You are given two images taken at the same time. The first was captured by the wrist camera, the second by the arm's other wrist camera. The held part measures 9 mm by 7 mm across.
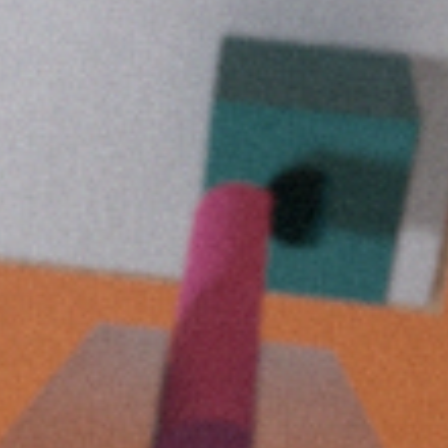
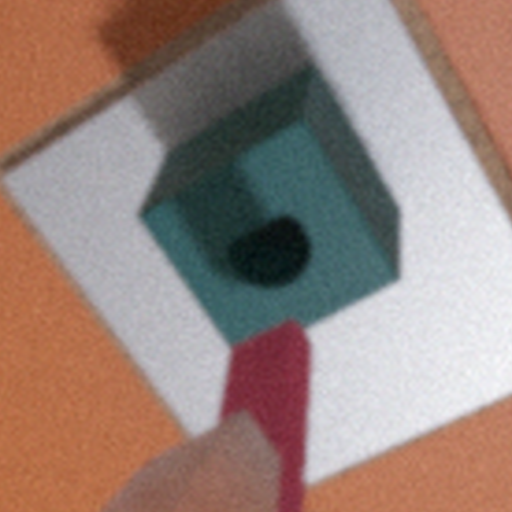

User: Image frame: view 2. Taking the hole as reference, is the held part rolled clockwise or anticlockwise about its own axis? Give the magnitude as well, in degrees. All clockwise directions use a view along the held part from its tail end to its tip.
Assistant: clockwise, 4 deg
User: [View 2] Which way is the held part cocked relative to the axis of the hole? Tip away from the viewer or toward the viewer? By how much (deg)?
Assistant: away, 1 deg
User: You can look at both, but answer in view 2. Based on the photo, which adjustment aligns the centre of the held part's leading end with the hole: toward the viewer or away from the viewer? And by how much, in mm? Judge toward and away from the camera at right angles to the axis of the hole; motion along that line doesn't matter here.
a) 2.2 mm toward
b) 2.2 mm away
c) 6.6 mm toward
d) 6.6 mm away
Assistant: c
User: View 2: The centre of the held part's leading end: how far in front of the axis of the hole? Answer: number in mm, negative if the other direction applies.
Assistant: -6.6
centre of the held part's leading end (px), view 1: [237, 224]
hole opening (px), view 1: [302, 208]
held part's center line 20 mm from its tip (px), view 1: [225, 334]
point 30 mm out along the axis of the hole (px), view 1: [302, 356]
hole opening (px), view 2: [268, 249]
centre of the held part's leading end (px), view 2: [271, 352]
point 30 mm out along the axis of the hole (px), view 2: [237, 381]
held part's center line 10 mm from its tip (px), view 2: [266, 398]
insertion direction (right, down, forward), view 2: [0.13, -0.57, 0.81]
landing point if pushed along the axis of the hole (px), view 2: [280, 307]
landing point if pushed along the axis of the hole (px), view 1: [241, 179]
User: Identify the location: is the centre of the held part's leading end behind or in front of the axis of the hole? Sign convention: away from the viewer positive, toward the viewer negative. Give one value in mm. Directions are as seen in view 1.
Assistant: -3.1
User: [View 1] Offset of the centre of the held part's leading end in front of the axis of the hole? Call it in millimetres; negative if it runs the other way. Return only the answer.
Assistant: 3.1
